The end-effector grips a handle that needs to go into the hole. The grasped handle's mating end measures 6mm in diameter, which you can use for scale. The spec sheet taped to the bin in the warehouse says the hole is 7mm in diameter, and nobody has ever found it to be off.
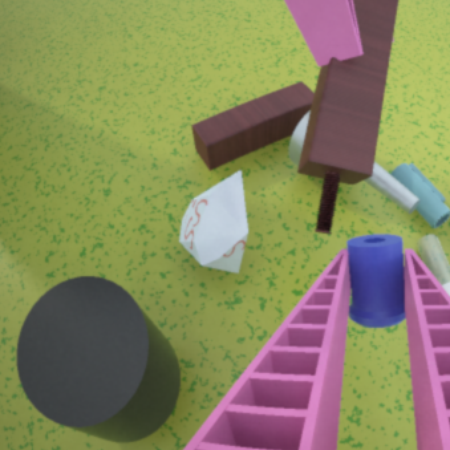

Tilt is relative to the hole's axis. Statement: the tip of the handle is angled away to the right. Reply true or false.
false
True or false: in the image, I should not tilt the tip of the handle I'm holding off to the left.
True
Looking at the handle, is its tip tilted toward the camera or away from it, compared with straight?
toward
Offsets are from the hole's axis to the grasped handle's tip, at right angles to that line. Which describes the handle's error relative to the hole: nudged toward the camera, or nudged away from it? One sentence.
It's nudged away from the camera.
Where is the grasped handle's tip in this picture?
(322, 232)
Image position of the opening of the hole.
(374, 240)
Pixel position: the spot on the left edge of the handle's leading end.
(314, 231)
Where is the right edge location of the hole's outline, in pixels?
(385, 239)
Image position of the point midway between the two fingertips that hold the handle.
(360, 52)
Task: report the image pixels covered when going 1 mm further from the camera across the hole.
0.7
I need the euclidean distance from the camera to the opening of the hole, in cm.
13.1 cm
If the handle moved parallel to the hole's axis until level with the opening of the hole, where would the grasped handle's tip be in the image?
(323, 240)
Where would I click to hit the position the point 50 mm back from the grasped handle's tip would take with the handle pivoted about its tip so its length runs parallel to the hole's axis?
(311, 81)
